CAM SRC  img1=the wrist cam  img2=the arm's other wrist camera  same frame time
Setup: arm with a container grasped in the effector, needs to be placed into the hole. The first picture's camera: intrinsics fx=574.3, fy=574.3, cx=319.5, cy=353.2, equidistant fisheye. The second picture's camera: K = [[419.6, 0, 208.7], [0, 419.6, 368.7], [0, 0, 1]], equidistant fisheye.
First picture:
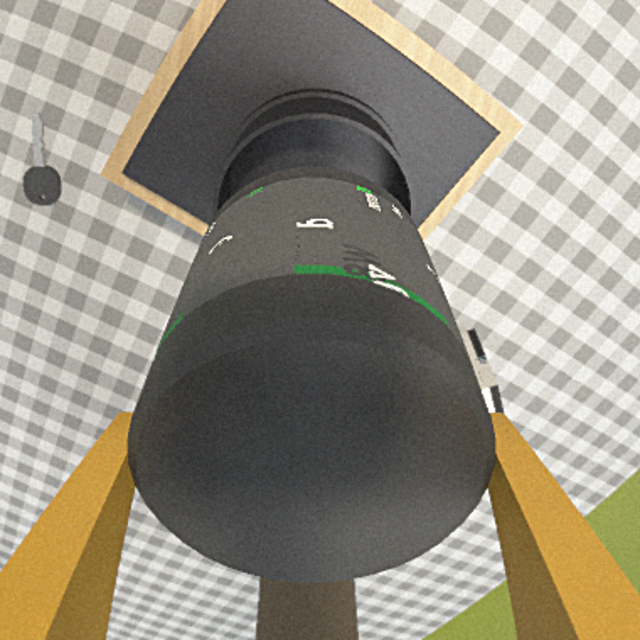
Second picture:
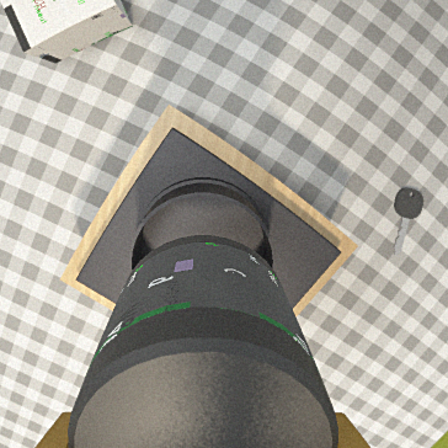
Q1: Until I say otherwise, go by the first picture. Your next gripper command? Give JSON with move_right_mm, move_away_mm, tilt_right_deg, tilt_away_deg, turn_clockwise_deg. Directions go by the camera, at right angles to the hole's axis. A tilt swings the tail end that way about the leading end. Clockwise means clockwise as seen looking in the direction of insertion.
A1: {"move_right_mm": 0.6, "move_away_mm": 1.6, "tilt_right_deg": 0, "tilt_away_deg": 0, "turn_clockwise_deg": 0}
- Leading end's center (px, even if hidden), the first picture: [312, 274]
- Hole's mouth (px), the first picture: [314, 213]
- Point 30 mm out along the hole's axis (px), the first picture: [314, 247]
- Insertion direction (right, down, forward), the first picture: [-0.01, -0.57, 0.82]
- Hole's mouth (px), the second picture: [202, 266]
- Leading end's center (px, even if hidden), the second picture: [203, 314]
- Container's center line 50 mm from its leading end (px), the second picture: [203, 392]
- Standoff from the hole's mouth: 51.6 mm
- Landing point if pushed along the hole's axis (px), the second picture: [203, 269]
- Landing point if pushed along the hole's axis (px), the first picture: [312, 209]
